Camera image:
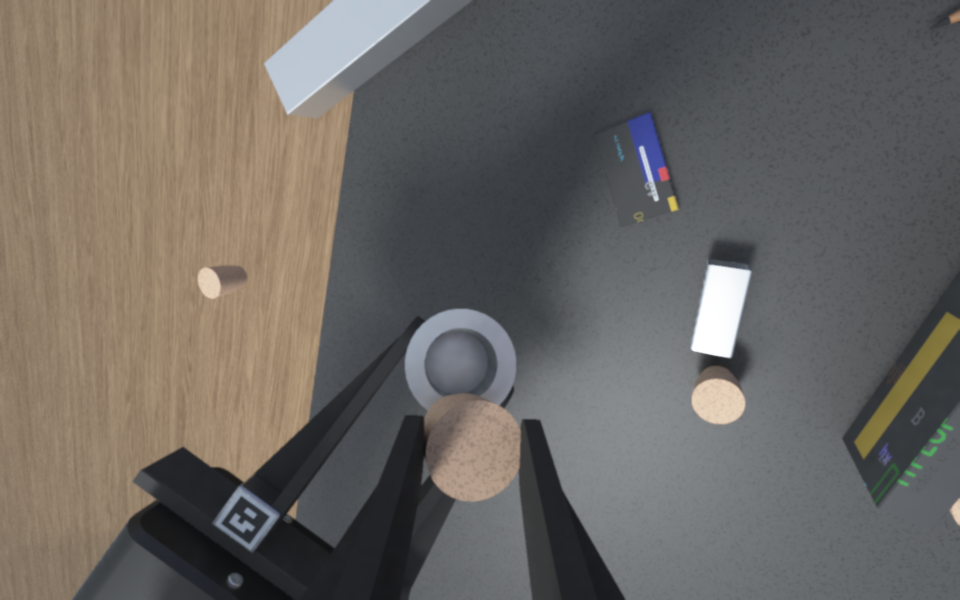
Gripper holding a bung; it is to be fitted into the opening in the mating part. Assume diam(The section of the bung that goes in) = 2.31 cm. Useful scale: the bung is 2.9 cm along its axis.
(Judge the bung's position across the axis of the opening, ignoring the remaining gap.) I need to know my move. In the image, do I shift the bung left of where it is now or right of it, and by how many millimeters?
Right of it, 3 mm
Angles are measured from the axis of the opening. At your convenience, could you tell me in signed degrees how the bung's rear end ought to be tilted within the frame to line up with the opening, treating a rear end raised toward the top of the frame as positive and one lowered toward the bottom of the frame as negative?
+5.1°
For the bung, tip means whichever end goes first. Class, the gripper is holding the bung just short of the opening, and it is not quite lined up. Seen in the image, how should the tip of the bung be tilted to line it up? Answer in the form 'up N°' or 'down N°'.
down 5.1°
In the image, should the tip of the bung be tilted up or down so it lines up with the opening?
down
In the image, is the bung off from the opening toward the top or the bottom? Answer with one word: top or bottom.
bottom
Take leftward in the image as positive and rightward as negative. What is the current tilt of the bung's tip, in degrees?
8.8°
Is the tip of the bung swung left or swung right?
It's swung left.
